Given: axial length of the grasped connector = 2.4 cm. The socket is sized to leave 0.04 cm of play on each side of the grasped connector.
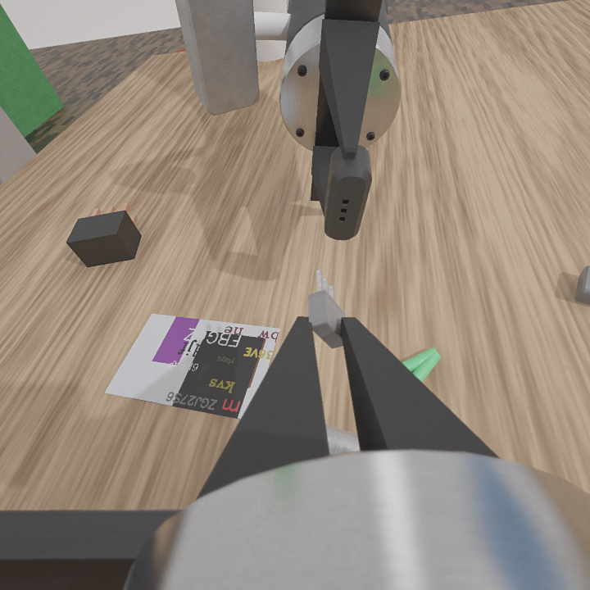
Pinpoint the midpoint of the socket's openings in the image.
(343, 211)

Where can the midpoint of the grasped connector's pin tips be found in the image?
(325, 279)

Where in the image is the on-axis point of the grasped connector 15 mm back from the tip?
(328, 314)

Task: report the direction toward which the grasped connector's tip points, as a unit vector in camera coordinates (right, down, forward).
[-0.01, -0.81, 0.59]

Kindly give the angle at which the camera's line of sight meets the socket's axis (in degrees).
45.4

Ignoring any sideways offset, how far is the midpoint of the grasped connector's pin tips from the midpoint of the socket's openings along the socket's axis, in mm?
39 mm

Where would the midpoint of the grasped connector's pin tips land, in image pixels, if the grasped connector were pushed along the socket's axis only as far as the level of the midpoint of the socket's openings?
(325, 200)

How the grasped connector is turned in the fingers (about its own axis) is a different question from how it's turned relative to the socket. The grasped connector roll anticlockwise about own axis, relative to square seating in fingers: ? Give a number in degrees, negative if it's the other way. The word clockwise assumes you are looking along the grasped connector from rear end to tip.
31.1

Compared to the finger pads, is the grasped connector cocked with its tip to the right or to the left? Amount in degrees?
0.0°

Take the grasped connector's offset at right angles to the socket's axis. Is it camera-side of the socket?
Yes.

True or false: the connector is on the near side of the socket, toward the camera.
True

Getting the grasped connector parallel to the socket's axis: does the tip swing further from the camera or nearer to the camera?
nearer

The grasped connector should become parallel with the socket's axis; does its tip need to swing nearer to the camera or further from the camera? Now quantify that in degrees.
5.0° nearer

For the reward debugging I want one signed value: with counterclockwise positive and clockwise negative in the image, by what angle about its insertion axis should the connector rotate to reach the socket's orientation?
-31.1°

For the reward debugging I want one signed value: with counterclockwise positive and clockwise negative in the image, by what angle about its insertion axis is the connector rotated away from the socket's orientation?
31.1°

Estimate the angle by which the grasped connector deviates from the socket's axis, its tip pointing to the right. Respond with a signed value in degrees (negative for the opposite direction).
-3.3

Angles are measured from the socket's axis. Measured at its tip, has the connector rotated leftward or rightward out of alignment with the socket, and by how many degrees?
Leftward, 3.3°
